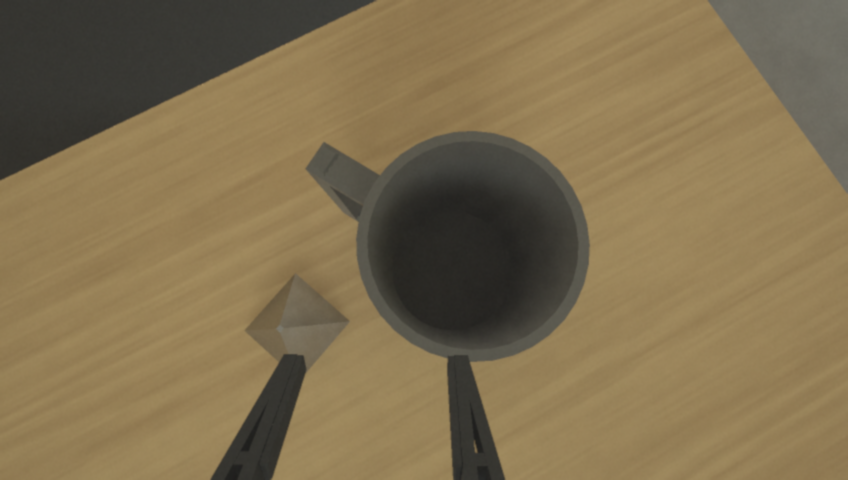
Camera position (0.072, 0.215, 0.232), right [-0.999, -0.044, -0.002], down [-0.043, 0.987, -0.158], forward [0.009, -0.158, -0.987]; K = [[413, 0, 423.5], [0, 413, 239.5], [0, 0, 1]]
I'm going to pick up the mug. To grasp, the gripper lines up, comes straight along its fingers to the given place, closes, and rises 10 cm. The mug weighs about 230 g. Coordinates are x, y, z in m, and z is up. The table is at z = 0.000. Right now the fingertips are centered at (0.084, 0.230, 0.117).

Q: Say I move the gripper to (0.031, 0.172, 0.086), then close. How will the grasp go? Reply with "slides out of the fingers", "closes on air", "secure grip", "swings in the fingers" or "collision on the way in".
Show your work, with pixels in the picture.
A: Open fingertips: (489, 192) and (593, 193)
Their height above the table: 0.086 m
Way in: clear.
The fingers overlap it by 0.026 m from their tips.
Width at the pads: 0.011 m
Once gripped, the pads press on it about 10° from head-on.
Weight: about 230 g
Center of mass: (445, 253)
The pads can hold that.
Answer: secure grip

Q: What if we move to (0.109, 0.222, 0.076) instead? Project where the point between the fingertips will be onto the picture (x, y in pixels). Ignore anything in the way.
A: (323, 321)

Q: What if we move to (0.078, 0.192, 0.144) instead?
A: (398, 198)

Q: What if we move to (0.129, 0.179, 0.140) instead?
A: (189, 139)

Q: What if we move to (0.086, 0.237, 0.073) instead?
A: (382, 365)

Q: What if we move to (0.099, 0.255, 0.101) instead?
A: (327, 437)
